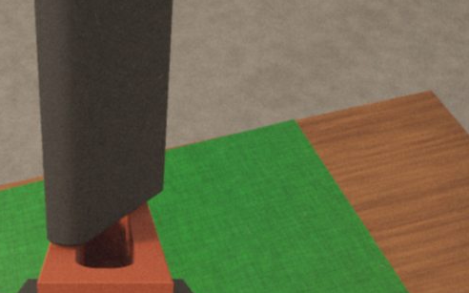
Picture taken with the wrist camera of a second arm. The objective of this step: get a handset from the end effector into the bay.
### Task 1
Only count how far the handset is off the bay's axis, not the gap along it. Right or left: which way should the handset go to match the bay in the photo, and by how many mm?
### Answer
Left, 3 mm
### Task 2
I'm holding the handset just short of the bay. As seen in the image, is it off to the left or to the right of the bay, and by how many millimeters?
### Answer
To the right, 3 mm
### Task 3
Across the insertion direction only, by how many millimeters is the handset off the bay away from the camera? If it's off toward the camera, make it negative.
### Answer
+6 mm
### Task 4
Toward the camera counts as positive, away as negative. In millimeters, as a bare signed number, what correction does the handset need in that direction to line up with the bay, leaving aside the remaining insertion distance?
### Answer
6
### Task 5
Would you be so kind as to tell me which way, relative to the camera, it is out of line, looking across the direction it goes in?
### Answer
Away from the camera
